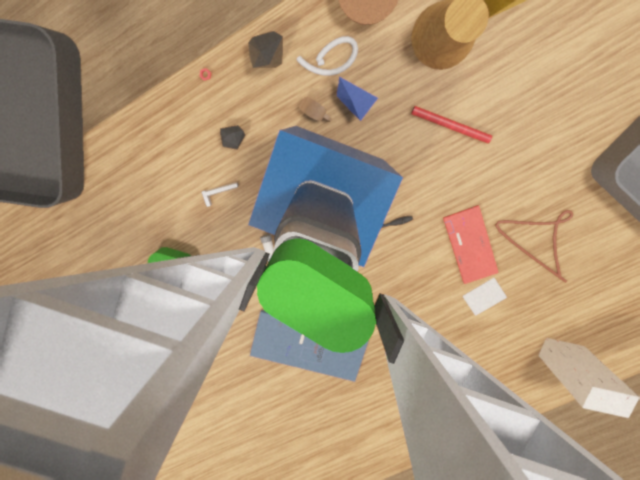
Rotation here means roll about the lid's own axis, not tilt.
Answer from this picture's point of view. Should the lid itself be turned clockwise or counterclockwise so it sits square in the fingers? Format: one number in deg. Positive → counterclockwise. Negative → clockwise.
13
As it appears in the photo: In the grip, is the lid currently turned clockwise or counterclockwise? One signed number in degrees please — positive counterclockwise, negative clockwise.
-13
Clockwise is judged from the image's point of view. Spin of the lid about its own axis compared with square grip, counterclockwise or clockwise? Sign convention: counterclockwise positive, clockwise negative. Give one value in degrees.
-13
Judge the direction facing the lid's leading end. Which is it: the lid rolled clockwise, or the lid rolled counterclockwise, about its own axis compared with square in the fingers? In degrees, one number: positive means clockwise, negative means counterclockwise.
-13
